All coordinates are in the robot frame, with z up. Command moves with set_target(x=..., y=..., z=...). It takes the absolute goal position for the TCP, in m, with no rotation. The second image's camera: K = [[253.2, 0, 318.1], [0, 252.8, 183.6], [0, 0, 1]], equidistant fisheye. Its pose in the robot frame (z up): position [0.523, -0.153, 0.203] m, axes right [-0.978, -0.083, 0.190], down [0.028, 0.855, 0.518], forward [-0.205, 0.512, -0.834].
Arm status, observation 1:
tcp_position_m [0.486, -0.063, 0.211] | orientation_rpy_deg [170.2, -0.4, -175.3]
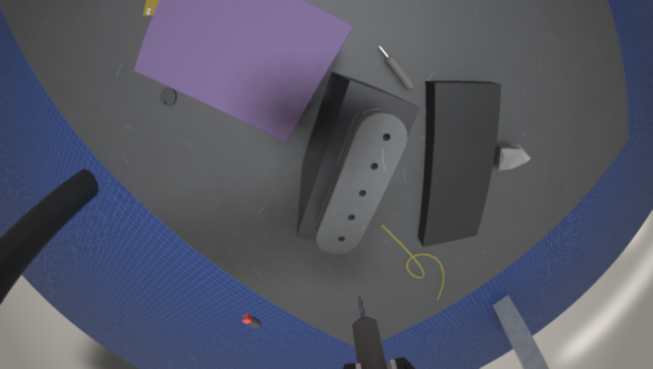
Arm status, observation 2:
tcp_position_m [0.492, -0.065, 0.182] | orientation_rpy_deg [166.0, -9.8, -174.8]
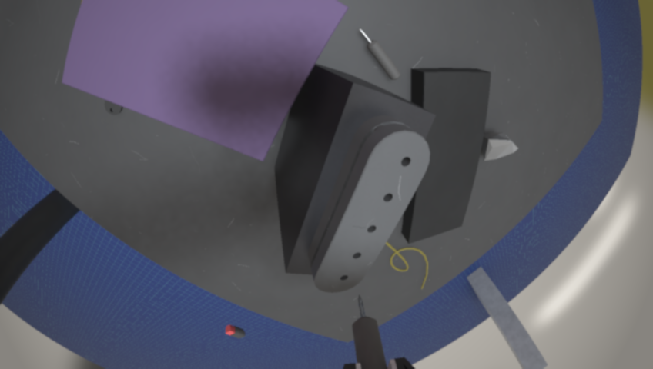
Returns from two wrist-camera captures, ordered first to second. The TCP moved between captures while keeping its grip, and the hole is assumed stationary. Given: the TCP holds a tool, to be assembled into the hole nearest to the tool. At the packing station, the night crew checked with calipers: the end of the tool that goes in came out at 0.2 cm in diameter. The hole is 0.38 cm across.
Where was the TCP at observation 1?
[0.486, -0.063, 0.211]

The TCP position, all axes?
[0.492, -0.065, 0.182]
